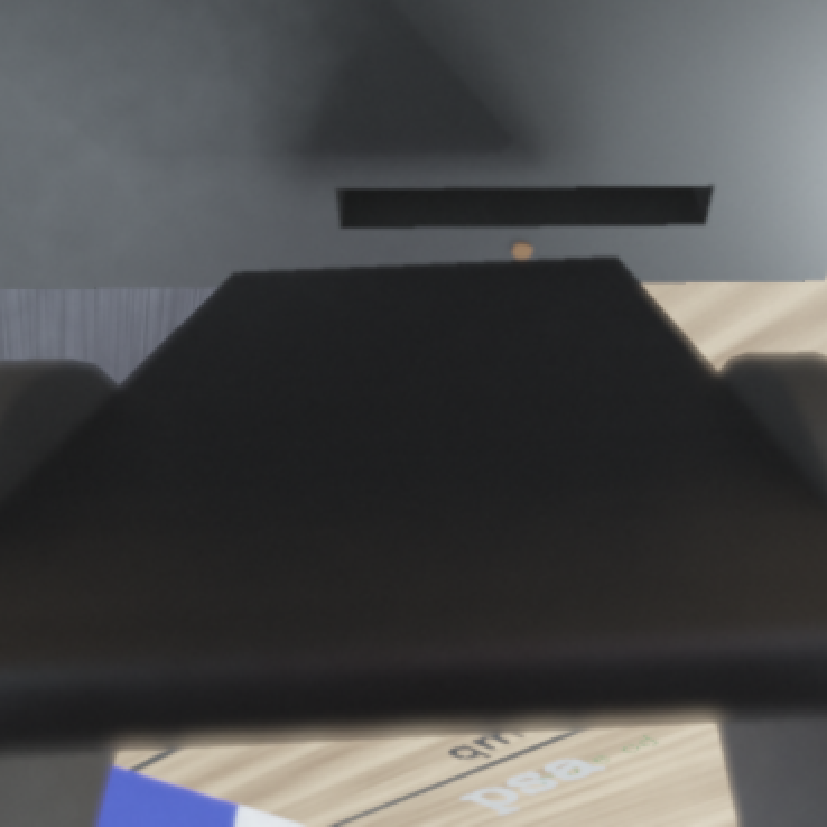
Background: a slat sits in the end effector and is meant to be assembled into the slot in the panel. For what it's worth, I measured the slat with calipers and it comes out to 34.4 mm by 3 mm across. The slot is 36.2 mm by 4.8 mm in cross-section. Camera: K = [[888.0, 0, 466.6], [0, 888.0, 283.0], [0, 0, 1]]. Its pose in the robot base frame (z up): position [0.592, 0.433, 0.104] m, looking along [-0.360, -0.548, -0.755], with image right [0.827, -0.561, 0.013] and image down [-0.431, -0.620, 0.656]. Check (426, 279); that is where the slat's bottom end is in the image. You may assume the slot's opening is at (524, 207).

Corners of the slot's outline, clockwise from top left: (335, 188), (714, 185), (705, 225), (340, 228)
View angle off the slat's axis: 14 degrees
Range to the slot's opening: 8.7 cm
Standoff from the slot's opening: 9.0 mm
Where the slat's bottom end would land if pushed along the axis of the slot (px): (428, 219)
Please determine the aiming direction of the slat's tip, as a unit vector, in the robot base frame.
[-0.26, -0.37, -0.89]
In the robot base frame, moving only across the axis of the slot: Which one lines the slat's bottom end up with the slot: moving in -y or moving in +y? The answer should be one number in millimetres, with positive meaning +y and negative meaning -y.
-4.1
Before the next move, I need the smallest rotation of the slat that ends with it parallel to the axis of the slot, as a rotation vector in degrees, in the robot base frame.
[22, -16, 0]
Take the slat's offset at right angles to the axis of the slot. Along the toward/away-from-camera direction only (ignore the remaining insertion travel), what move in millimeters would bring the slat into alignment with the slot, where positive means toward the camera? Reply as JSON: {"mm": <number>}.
{"mm": 1.0}
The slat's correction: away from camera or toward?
Toward the camera.
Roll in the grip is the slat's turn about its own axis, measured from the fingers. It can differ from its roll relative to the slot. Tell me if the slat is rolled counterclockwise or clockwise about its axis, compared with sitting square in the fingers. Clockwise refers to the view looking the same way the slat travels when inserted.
Counterclockwise
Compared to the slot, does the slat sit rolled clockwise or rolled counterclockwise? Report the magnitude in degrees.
Counterclockwise, 2 degrees
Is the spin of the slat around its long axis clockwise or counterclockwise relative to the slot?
Counterclockwise
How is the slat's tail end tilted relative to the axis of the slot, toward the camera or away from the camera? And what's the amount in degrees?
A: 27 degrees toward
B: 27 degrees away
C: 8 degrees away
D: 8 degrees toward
A
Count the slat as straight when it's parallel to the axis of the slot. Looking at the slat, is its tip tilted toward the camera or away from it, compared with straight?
away
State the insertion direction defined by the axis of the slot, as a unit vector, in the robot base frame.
[0.00, 0.00, -1.00]
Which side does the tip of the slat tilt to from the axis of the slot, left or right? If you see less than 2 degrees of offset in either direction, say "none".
none
